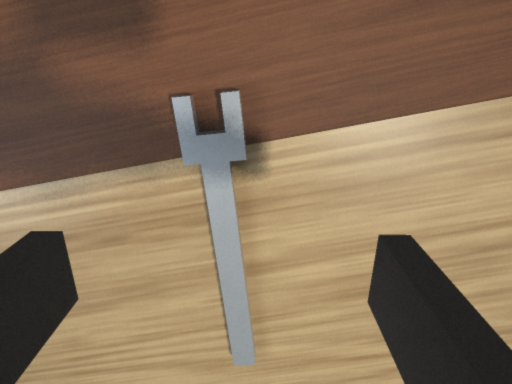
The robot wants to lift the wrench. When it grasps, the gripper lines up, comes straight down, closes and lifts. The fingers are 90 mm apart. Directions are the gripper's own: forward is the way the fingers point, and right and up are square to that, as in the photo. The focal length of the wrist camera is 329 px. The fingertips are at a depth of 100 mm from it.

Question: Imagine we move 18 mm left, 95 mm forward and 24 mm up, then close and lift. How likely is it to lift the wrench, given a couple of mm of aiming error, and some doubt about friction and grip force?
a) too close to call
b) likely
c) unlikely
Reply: b
